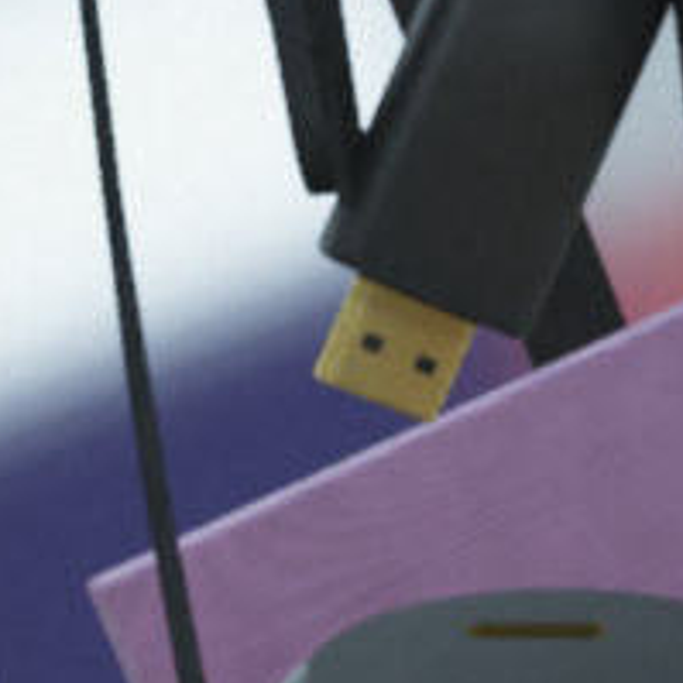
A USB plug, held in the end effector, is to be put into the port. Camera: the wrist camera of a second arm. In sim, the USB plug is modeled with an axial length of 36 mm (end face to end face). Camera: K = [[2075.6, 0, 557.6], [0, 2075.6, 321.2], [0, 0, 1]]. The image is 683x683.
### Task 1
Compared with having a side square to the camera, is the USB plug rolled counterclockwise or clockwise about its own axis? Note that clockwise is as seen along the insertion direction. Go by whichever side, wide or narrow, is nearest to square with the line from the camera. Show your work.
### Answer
Across its tip, its midline runs from (313, 376) to (432, 424)
Square to the camera, that would run from (312, 374) to (434, 426)
So it's rolled about 14° counterclockwise
Answer: counterclockwise
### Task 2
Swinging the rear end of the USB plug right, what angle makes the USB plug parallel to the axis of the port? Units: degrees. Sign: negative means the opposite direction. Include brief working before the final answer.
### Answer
Tip at (373, 400)
20 mm back along its center line: (502, 104)
If it were straight, that would be at (368, 76)
The difference has a component of 133.5 px right
At about 16.39 px/mm, that's 133.5 / 16.39 = 8.1 mm
Its rear end leans asin(8.1 / 20) = 24° that way, so its tip points left
Answer: -24
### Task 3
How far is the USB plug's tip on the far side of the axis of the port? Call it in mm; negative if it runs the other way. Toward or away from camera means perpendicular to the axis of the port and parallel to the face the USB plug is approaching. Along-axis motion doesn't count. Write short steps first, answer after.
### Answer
Tip at (373, 400), port at (536, 630)
Gap along the axis ≈ 14.0 mm
Pushed straight in, it lands at (377, 615)
Its miss has a component of 17.7 px away from the camera
Scale that way ≈ 5.21 px/mm
Offset = 17.7 / 5.21 = 3.4 mm
Answer: 3.4
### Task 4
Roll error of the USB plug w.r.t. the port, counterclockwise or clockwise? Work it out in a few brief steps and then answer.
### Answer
Across its tip, its midline runs from (313, 376) to (432, 424)
Matched to the port, that would run from (312, 374) to (434, 426)
So it's rolled about 15° counterclockwise
Answer: counterclockwise
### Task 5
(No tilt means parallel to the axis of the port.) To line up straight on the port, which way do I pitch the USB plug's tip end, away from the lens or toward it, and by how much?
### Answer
Away from the lens, 9°
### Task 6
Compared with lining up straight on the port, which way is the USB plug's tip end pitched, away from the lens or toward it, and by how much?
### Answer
Toward the lens, 9°
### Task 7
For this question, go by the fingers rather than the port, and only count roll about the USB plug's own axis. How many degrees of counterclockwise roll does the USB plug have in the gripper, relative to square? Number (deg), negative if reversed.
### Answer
19
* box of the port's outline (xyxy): [465, 622, 606, 638]
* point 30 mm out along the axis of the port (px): (535, 146)
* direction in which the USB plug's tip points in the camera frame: [-0.40, 0.92, 0.01]
